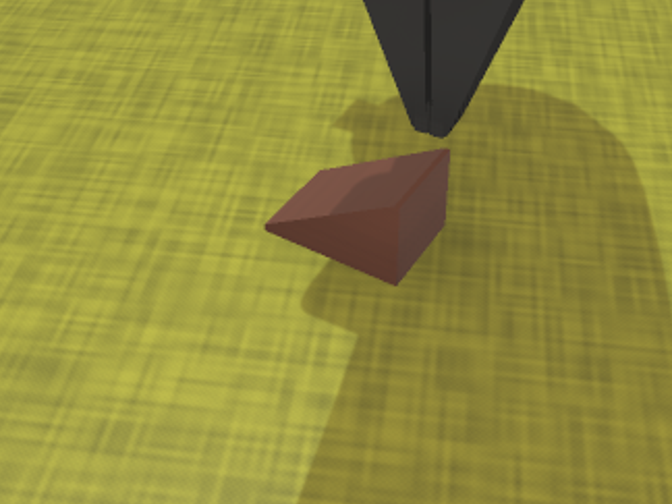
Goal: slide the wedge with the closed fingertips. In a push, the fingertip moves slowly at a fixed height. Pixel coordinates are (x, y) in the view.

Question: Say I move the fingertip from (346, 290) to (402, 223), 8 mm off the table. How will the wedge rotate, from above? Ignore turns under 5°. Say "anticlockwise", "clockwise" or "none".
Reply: anticlockwise
